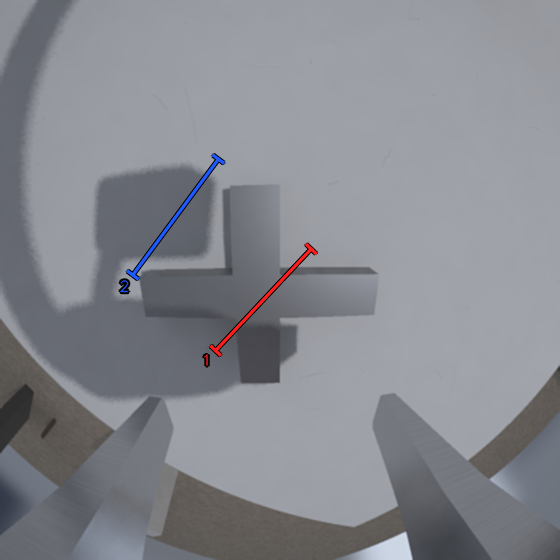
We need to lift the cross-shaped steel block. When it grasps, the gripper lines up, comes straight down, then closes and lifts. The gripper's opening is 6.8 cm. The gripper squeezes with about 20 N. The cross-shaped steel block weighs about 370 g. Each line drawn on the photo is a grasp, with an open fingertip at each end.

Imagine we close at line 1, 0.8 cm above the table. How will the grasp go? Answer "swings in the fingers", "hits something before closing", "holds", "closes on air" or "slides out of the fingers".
holds
